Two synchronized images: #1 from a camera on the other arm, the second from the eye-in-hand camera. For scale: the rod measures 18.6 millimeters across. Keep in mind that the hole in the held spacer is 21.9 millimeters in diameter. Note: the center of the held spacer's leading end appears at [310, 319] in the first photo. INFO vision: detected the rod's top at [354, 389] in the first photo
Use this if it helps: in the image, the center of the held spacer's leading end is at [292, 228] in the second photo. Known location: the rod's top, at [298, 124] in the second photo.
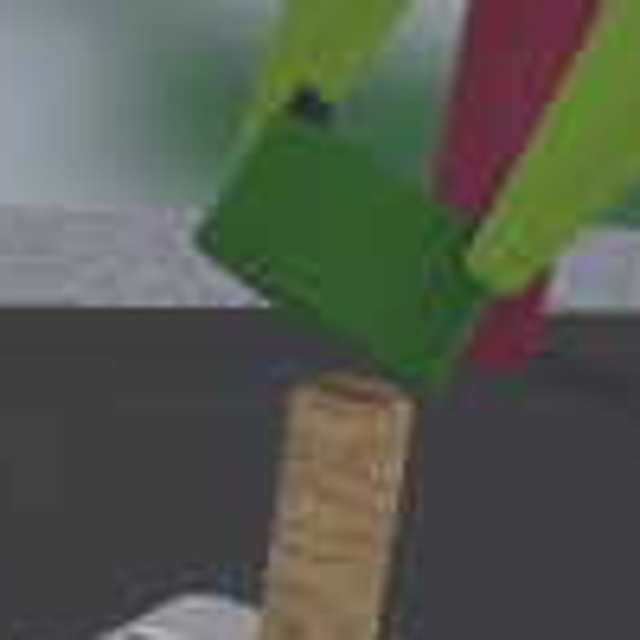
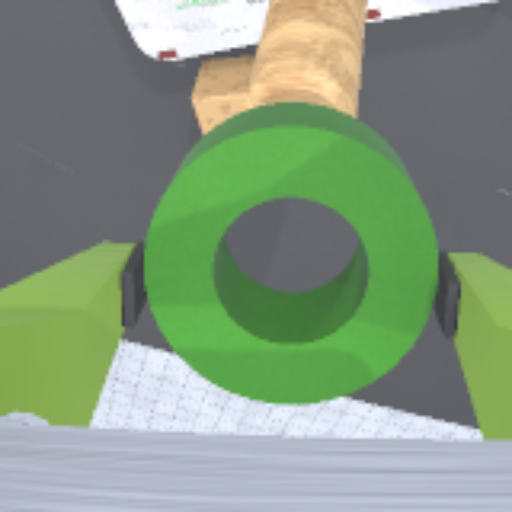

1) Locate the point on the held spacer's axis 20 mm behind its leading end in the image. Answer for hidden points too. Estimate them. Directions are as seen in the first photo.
[384, 202]

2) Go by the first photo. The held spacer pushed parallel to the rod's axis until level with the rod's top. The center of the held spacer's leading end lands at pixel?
[299, 398]

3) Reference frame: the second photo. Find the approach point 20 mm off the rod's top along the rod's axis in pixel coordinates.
[283, 211]

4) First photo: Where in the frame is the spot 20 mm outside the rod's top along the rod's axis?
[374, 260]

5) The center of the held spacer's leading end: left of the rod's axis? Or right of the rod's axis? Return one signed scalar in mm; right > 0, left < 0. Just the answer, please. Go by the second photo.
1.8

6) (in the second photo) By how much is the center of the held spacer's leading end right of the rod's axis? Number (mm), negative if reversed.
1.8

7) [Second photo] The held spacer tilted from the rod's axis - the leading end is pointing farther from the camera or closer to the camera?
Farther

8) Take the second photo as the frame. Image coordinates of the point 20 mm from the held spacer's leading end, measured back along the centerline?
[291, 269]

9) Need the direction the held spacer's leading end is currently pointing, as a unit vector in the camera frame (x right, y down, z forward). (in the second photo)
[0.01, -0.32, 0.95]

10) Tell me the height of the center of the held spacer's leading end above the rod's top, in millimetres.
12.1 mm

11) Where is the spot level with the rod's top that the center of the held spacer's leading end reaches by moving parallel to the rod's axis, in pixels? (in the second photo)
[300, 178]

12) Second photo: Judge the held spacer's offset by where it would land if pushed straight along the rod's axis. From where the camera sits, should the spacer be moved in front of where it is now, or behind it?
in front
